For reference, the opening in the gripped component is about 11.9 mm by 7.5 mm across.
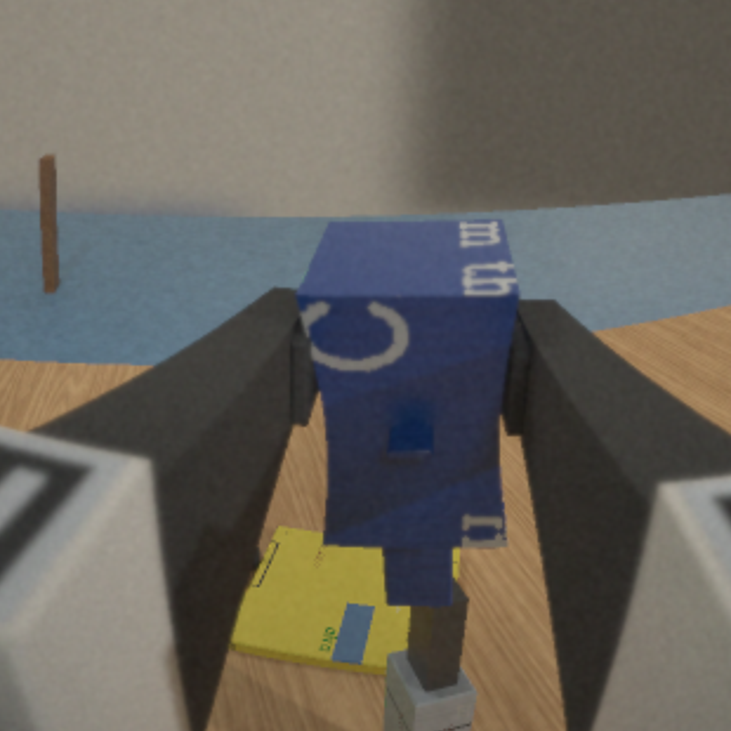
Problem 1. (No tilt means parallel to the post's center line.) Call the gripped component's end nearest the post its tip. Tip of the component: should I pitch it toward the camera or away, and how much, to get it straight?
Toward, 6.9°
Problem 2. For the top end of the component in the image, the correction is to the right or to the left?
right
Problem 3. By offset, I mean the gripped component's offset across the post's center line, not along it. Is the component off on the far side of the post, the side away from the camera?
No
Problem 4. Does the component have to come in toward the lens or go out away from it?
out
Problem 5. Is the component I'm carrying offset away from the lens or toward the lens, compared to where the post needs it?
It's offset toward the lens.
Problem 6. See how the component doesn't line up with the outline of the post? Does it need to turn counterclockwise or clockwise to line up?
counterclockwise
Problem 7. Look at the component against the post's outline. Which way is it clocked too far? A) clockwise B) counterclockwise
A
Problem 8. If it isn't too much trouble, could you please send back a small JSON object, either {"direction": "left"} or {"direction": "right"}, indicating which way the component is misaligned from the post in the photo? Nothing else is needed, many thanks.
{"direction": "left"}
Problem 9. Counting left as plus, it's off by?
4.0 mm
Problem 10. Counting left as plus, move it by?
-4.0 mm
